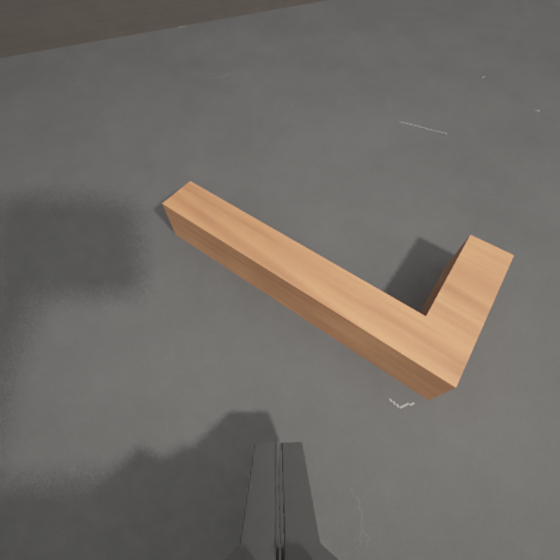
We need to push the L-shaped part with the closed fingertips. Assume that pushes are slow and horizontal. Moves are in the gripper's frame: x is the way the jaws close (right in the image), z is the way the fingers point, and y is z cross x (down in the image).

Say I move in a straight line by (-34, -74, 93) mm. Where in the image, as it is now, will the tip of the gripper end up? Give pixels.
(207, 192)

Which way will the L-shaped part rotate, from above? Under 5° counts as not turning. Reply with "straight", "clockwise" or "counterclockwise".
clockwise

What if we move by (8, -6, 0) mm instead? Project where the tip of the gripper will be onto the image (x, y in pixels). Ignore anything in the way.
(303, 438)
